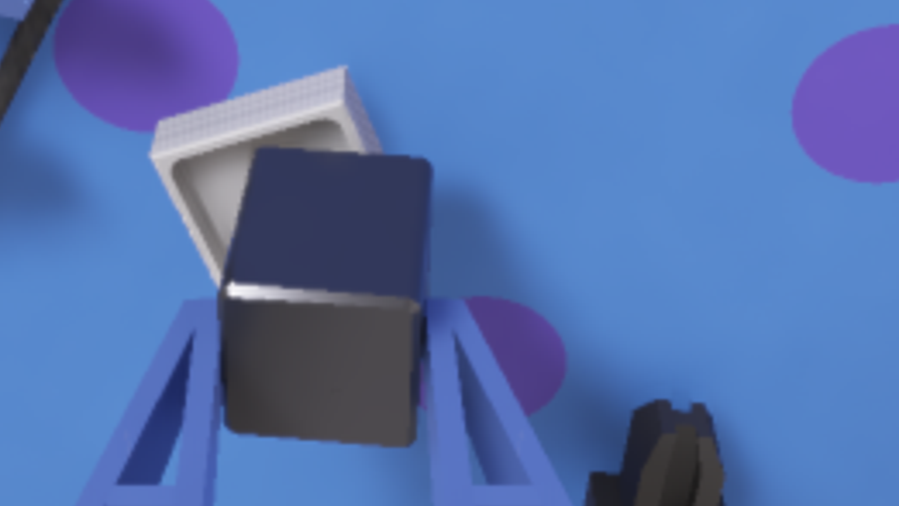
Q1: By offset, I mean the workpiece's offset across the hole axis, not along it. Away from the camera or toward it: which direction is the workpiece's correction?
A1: Away from the camera.
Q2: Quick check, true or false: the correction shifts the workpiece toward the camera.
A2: False
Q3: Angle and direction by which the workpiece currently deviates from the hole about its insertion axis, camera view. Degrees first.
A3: 21.0° clockwise
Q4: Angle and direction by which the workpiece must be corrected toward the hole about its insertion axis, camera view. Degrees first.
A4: 21.0° counterclockwise
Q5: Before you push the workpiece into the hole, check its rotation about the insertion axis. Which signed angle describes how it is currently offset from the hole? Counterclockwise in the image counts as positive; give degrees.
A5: -21.0°
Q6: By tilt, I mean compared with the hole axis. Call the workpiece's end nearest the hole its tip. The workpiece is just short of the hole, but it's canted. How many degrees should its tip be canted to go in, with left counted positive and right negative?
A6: +3.1°
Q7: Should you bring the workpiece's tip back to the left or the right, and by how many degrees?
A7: The left, 3.1°
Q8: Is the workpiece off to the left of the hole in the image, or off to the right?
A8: It's off to the right.
